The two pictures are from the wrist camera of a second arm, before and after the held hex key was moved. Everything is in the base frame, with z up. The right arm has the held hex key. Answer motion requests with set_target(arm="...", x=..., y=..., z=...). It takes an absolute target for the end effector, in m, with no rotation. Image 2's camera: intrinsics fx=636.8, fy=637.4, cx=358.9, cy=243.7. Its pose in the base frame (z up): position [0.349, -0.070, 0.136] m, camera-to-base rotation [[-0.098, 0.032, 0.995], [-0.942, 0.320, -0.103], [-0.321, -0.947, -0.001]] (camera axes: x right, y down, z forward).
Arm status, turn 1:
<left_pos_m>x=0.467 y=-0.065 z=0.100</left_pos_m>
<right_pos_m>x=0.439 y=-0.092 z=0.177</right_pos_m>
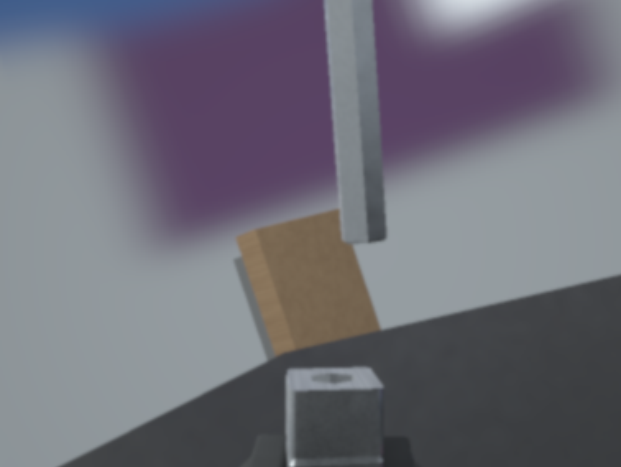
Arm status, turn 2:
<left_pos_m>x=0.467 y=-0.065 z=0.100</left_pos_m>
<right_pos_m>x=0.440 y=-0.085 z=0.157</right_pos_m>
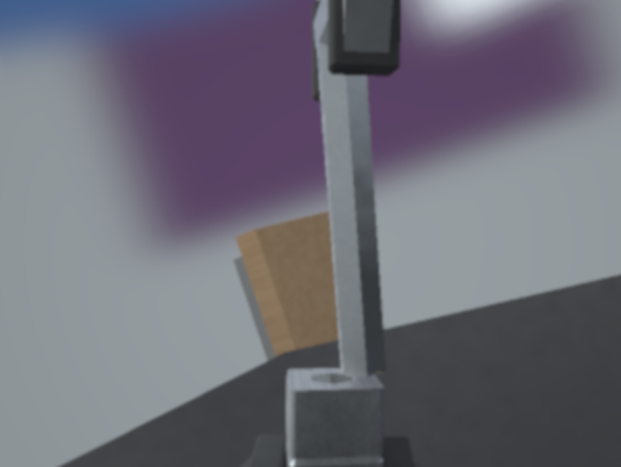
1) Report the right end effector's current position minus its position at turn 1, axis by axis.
x=0.001 y=0.007 z=-0.020
